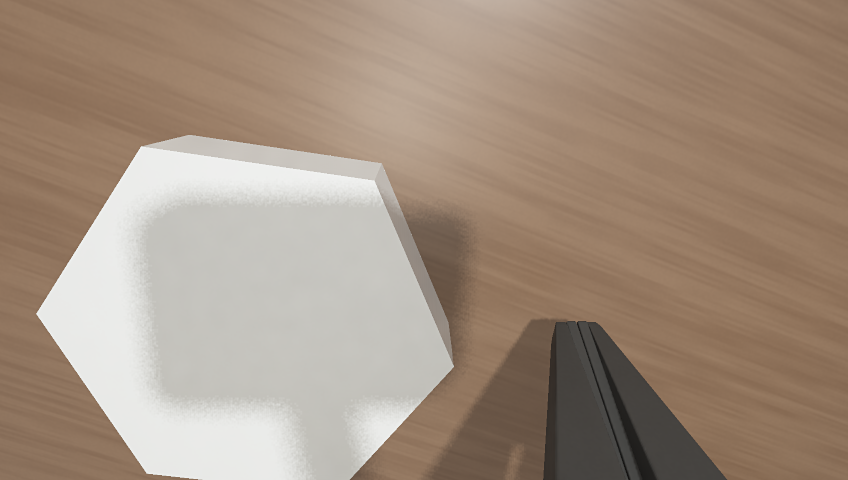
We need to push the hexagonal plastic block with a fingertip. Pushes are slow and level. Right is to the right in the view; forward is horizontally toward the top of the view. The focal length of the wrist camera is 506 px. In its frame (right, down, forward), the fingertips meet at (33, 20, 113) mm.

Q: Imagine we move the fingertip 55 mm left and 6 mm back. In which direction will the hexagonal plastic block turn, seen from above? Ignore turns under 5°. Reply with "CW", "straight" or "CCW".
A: CW
